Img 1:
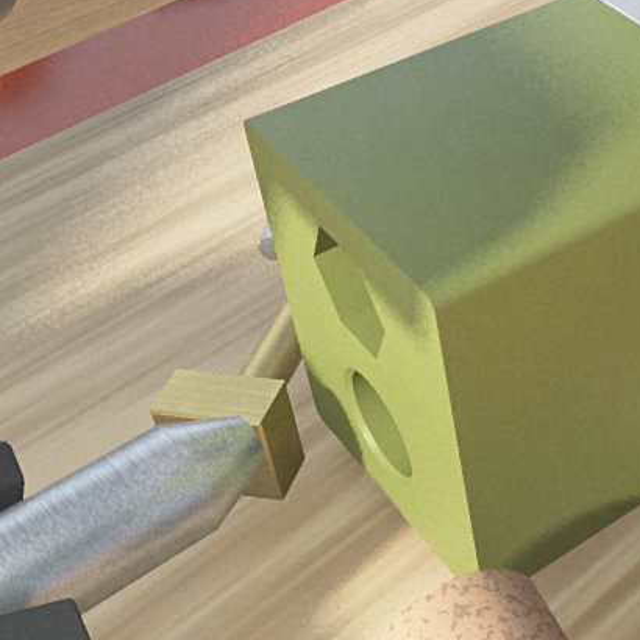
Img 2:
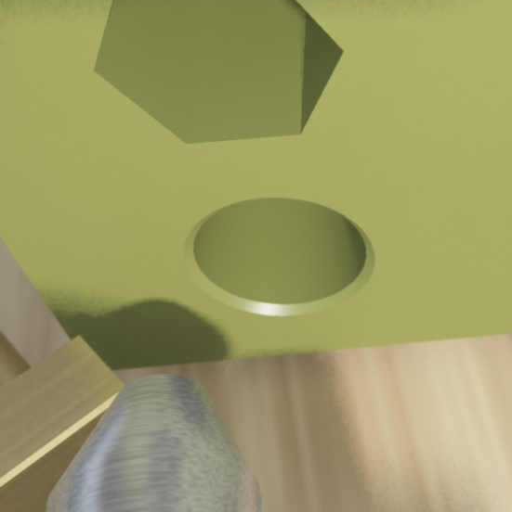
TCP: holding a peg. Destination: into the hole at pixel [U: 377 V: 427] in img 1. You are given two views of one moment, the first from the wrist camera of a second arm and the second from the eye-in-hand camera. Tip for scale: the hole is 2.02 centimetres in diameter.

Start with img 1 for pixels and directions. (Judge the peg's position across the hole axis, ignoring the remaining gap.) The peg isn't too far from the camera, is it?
Yes, it is.

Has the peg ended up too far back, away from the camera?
Yes

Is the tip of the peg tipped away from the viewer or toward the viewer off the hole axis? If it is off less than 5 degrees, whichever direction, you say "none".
none

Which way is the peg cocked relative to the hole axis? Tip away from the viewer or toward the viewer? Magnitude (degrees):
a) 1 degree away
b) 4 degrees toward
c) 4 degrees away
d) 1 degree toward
c

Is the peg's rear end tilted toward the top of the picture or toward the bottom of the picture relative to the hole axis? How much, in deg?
down, 4 degrees

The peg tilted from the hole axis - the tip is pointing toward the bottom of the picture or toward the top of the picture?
up

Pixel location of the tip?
(251, 438)

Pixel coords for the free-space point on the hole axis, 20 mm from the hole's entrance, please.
(265, 488)

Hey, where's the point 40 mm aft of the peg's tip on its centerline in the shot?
(8, 583)

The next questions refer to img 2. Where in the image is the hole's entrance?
(281, 261)

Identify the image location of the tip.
(162, 398)

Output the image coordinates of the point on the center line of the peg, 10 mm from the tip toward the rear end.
(158, 485)

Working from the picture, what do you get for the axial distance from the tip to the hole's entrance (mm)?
17 mm

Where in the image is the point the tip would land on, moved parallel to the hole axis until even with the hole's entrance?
(181, 272)

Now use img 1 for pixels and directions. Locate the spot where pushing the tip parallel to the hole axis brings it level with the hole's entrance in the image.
(343, 390)

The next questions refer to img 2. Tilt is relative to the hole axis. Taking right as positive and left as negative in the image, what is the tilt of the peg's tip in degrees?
-5°

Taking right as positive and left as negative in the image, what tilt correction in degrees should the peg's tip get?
5°

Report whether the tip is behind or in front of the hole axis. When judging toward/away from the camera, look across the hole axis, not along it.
behind
